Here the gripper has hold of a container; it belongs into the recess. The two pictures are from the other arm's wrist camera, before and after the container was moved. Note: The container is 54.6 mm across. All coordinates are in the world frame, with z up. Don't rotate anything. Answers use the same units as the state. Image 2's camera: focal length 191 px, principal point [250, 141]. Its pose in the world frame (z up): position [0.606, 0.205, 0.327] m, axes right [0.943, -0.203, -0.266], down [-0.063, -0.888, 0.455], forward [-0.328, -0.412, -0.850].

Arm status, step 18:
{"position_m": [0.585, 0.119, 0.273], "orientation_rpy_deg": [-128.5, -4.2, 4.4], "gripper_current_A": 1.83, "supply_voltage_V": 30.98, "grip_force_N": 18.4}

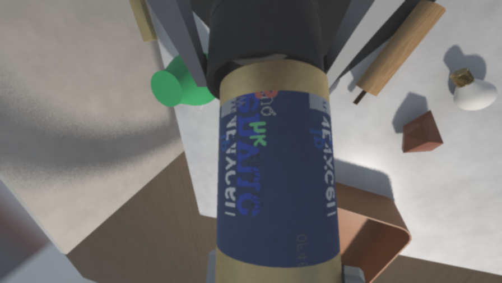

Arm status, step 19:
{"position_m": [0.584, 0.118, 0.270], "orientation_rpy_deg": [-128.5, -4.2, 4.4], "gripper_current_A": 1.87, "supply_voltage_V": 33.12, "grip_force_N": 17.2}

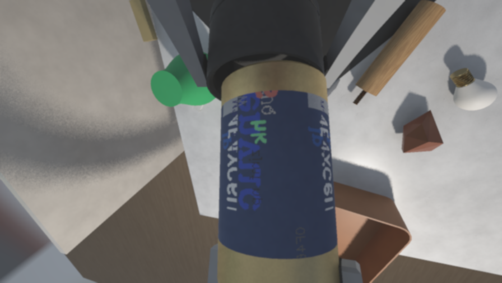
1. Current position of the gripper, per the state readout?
[0.584, 0.118, 0.270]

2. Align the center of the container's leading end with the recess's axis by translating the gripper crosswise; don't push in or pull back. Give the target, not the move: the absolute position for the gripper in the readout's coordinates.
[0.578, 0.115, 0.266]

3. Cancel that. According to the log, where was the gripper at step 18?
[0.585, 0.119, 0.273]
